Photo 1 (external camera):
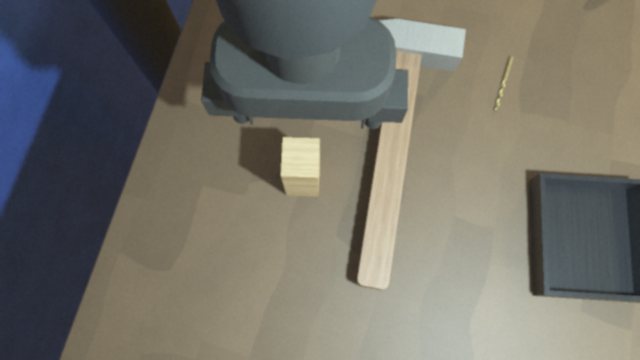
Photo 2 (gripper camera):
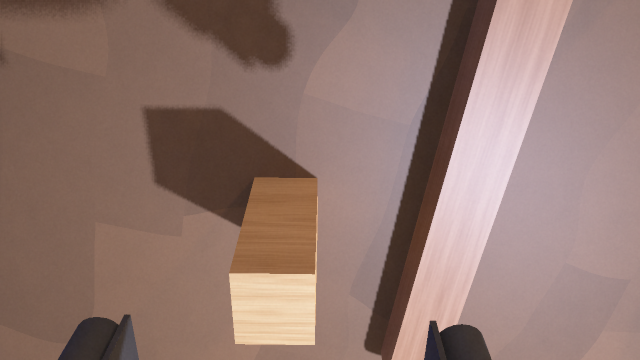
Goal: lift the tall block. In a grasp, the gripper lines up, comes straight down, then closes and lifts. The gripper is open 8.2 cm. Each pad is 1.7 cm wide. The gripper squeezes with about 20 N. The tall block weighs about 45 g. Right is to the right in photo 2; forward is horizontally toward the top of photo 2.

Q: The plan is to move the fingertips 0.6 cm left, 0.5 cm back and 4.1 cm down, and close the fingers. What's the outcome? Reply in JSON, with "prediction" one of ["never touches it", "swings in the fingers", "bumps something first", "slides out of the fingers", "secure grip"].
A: {"prediction": "secure grip"}
